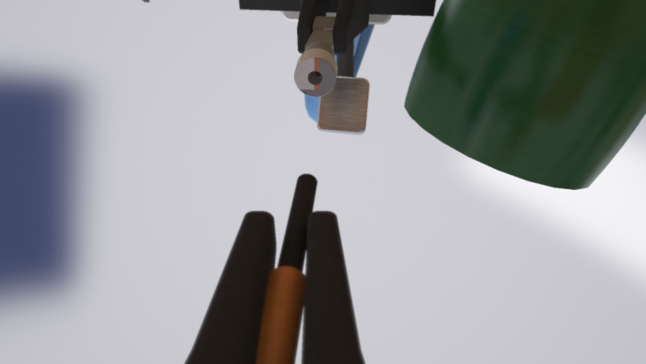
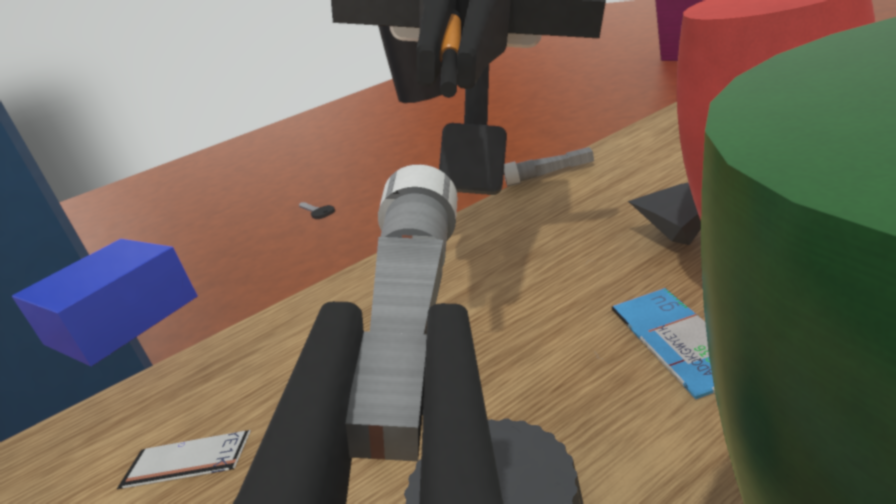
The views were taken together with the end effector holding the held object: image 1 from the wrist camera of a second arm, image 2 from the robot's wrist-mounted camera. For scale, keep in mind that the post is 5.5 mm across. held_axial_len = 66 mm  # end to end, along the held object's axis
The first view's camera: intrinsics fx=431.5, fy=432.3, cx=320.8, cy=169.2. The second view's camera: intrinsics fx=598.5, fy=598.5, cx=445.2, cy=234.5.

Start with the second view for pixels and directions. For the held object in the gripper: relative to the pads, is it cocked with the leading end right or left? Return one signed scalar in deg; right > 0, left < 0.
3
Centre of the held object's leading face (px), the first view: (315, 78)
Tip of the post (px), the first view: (307, 181)
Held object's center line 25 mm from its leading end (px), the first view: (319, 54)
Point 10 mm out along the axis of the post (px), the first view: (311, 160)
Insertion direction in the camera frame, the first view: [-0.10, 0.60, -0.80]
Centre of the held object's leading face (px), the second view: (420, 196)
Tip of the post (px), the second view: (448, 89)
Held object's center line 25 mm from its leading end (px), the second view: (410, 263)
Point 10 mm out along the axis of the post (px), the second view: (448, 102)
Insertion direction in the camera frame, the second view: [0.02, -0.58, 0.81]
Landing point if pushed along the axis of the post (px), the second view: (432, 84)
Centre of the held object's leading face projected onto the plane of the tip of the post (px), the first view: (287, 185)
